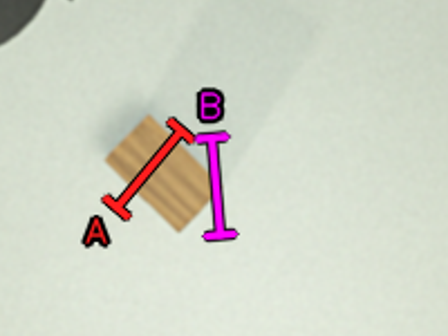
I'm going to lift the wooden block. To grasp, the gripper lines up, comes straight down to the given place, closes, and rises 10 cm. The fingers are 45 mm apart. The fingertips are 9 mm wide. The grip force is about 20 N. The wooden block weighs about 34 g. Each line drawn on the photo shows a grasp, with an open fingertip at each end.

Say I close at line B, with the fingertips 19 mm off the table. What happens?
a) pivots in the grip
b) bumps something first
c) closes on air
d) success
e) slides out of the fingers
e
